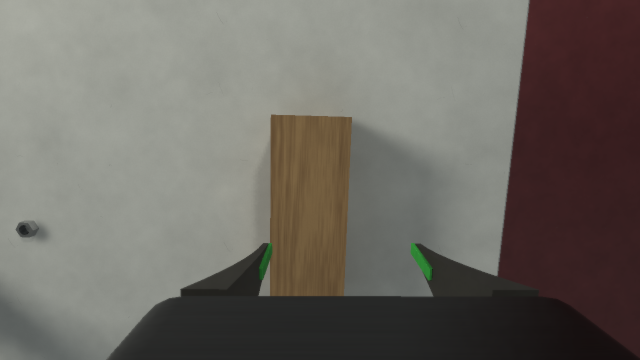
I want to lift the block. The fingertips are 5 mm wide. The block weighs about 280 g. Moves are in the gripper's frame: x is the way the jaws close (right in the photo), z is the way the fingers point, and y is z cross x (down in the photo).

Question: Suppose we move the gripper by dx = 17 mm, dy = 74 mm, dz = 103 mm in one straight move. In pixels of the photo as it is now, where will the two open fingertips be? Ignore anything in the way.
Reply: (313, 289) and (394, 290)

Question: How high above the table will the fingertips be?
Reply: 36 mm

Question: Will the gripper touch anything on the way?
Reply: Yes

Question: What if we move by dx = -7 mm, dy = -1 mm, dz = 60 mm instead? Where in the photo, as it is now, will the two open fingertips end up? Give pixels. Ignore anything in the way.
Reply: (273, 210) and (374, 210)

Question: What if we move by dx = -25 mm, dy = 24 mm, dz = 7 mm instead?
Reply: (223, 289) and (352, 290)
